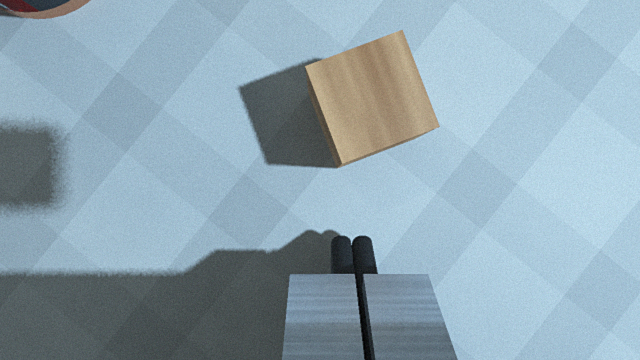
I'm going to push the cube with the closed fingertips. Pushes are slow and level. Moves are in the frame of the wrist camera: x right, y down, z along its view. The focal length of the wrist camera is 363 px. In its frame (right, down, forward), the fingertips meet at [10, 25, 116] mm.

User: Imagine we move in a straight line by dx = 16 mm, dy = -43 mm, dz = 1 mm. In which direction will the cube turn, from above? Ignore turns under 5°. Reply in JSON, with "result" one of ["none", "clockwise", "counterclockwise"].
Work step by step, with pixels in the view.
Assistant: The push goes from [350, 259] to [401, 124].
In the view, it goes mostly up.
The center of mass is at [365, 107]. Projected to the push's height, it's at [362, 112].
The push's line passes right of the center of mass.
Pushing up, right of the center of mass, turns it counterclockwise.
Answer: {"result": "counterclockwise"}

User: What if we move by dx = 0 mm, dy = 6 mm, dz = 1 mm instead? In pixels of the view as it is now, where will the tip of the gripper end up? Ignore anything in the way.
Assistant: [350, 278]
